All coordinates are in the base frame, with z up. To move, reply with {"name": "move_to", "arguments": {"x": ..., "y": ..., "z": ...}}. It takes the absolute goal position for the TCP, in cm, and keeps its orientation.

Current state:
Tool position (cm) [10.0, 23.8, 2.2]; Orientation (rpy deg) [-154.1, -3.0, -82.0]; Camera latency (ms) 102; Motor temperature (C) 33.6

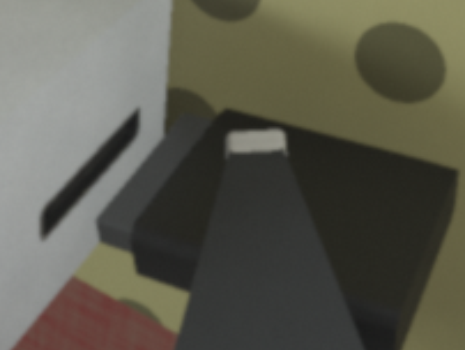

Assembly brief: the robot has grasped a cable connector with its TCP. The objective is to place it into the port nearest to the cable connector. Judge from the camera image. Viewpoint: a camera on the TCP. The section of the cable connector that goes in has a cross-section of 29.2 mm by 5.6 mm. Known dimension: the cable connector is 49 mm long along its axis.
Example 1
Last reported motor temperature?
33.6 C
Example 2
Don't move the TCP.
{"name": "move_to", "arguments": {"x": 10.0, "y": 23.8, "z": 2.2}}
